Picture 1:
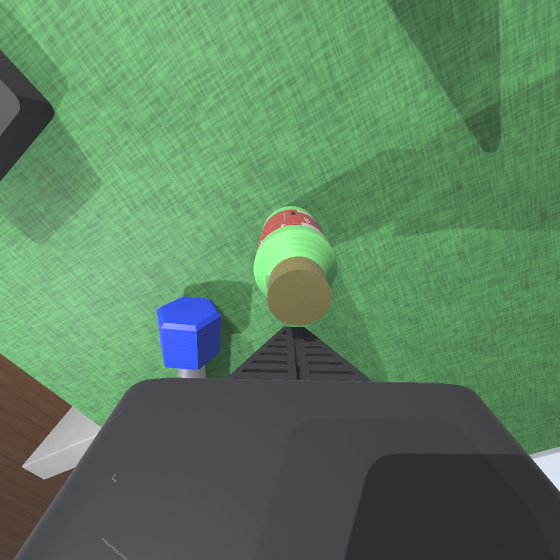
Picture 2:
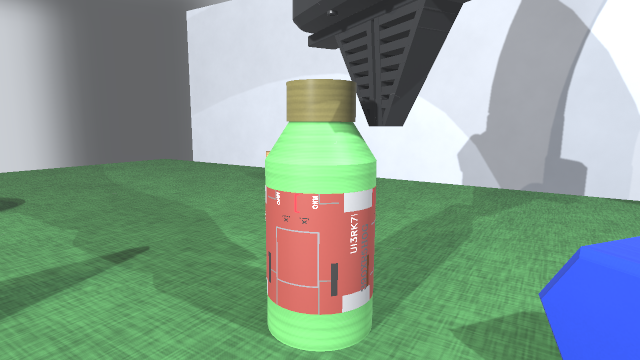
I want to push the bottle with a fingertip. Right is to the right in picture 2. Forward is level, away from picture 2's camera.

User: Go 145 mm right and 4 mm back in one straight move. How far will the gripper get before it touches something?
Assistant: All the way
